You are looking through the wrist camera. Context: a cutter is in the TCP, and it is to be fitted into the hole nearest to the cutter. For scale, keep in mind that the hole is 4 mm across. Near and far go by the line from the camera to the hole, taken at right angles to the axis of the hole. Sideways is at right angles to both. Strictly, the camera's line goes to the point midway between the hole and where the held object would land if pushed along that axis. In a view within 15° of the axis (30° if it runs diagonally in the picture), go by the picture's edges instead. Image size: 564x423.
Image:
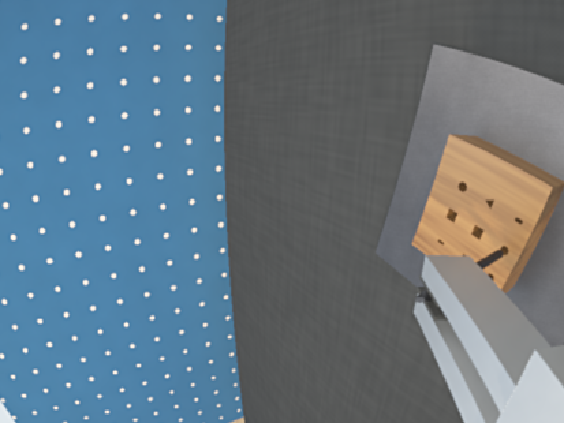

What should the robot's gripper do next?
It's lined up and straight, so slide it straight in.
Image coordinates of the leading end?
[499, 253]
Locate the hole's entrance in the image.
[504, 250]
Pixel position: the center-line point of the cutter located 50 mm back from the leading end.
[436, 290]
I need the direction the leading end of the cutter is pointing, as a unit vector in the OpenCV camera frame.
[0.82, -0.20, 0.54]
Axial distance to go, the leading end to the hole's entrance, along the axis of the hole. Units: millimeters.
5 mm
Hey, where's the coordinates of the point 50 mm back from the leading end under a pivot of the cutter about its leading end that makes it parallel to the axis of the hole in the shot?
[435, 290]
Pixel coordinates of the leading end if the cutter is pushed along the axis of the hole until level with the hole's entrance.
[504, 250]
